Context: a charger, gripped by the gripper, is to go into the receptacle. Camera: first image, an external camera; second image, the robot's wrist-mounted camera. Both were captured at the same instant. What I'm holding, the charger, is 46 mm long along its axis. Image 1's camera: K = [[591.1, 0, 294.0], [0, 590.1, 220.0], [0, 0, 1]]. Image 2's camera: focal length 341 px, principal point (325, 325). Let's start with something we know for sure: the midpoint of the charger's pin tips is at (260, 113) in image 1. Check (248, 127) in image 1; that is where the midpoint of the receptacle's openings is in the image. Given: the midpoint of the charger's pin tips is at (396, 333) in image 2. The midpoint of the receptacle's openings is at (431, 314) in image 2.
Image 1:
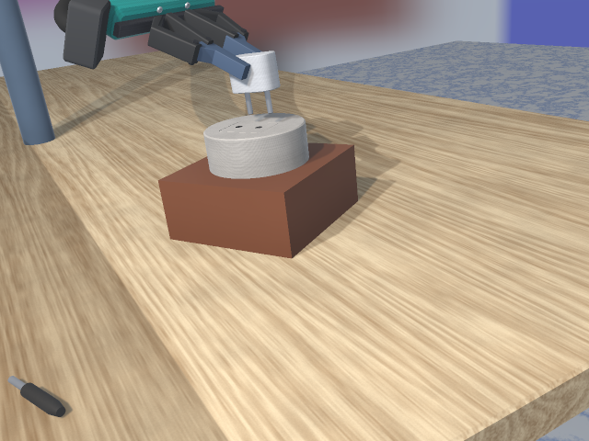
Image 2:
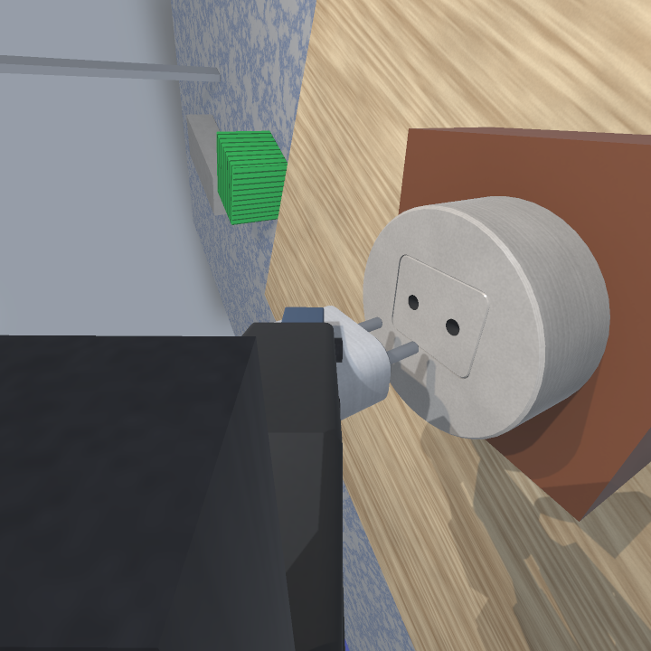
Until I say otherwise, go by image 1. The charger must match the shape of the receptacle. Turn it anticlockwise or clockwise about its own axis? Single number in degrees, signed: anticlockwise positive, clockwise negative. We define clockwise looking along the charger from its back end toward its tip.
0

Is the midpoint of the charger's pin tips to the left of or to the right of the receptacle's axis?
Right

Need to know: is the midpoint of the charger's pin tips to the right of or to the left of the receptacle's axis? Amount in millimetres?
10.7 mm right

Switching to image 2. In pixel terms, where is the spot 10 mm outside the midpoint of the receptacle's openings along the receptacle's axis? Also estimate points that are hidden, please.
(409, 321)

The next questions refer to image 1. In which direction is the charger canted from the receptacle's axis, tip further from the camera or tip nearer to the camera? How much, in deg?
2° nearer

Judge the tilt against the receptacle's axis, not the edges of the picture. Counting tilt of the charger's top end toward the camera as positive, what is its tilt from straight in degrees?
-2°

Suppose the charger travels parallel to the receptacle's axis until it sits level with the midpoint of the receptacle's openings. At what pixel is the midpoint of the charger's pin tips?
(261, 124)

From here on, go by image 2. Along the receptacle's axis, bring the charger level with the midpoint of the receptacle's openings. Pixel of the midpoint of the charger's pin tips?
(414, 327)

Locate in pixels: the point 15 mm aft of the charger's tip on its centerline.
(363, 346)

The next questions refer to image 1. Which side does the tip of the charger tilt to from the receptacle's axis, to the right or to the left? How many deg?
2° right

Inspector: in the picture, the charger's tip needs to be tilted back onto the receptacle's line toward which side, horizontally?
Left

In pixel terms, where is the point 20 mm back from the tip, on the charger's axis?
(256, 88)

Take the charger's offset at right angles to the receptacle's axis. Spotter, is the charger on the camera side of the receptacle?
No

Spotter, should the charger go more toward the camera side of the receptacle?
Yes
